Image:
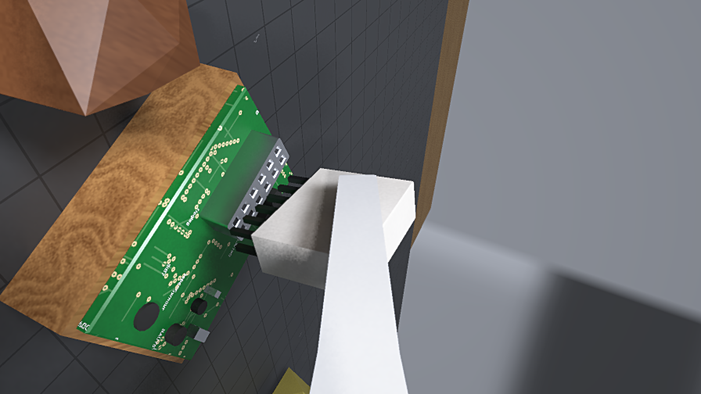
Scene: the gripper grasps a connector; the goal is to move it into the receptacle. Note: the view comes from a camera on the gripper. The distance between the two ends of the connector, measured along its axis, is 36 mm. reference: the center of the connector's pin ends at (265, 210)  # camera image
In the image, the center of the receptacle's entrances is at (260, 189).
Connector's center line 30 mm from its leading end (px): (366, 231)
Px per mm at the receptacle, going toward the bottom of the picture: 3.3
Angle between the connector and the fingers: 64°
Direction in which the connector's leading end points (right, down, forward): [-0.89, -0.15, 0.44]
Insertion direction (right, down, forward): [-0.90, -0.30, 0.31]
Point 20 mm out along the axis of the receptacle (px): (318, 209)
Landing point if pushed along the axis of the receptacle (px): (232, 198)
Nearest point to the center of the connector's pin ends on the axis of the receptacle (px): (290, 199)
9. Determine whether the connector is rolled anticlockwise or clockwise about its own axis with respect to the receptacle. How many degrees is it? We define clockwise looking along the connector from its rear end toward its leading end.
Clockwise, 28°
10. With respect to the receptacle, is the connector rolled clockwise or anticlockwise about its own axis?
Clockwise
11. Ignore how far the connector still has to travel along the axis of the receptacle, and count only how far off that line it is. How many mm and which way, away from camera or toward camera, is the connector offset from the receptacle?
12.5 mm toward the camera.
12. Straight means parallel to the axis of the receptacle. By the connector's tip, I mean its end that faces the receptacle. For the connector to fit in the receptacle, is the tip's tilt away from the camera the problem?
Yes
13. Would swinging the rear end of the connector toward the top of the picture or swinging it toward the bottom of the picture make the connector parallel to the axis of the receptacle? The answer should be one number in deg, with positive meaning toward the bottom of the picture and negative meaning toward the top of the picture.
7
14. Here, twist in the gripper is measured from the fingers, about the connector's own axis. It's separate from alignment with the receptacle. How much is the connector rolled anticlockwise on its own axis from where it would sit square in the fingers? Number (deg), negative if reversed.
0
